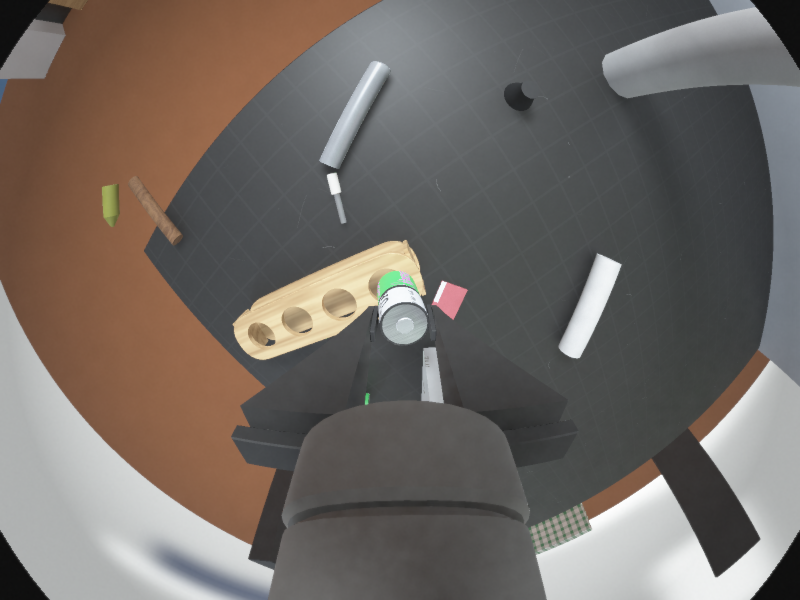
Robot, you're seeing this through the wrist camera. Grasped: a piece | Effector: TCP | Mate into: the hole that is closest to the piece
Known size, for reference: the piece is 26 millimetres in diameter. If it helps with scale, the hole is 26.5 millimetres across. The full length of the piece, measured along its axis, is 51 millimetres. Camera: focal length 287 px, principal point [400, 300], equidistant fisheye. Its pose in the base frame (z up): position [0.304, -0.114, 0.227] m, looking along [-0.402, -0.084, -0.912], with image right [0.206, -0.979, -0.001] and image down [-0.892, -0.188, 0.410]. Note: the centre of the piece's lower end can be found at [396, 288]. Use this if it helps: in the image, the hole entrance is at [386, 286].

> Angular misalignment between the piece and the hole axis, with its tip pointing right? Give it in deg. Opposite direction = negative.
-5.6
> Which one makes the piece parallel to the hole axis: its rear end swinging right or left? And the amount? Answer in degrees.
5.6° left
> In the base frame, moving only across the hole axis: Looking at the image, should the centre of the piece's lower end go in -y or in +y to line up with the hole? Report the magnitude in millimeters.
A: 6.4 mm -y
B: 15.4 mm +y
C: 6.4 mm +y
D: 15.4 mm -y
C
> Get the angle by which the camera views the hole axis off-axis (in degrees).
21.7
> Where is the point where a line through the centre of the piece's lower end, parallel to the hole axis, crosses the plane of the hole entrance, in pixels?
[396, 283]
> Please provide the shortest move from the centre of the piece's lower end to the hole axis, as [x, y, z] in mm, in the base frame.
[-3.2, 6.4, 0.0]
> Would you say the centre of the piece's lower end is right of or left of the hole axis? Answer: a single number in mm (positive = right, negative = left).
6.7
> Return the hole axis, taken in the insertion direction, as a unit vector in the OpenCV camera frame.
[0.00, -0.41, 0.91]
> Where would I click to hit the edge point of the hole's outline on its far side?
[385, 303]
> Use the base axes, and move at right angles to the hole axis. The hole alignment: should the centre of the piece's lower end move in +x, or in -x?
-x
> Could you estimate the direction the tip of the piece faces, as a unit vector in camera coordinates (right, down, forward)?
[-0.10, -0.41, 0.91]
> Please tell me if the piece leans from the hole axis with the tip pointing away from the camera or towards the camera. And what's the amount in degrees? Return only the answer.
0.6° away
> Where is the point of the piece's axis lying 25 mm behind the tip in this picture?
[400, 304]
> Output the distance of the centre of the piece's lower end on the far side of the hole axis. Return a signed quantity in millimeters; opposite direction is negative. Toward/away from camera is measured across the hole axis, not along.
-2.4
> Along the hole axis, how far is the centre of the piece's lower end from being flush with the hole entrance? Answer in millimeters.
9.4 mm
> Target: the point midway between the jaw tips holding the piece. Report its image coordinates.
[402, 309]
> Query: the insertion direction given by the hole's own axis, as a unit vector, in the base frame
[0.00, 0.00, -1.00]
